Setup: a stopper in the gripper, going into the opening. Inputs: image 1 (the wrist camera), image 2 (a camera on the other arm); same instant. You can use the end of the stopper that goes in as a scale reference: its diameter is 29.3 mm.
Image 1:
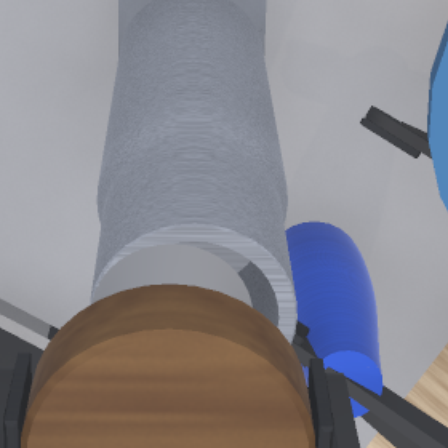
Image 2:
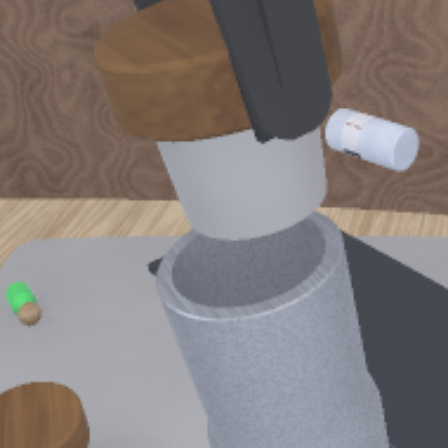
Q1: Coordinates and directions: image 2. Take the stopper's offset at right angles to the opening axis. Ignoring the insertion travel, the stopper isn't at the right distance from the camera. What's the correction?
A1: Bring it closer to the camera.
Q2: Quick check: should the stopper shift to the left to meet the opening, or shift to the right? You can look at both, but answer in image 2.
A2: It should shift to the left.
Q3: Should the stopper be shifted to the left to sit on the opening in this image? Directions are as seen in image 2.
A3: Yes
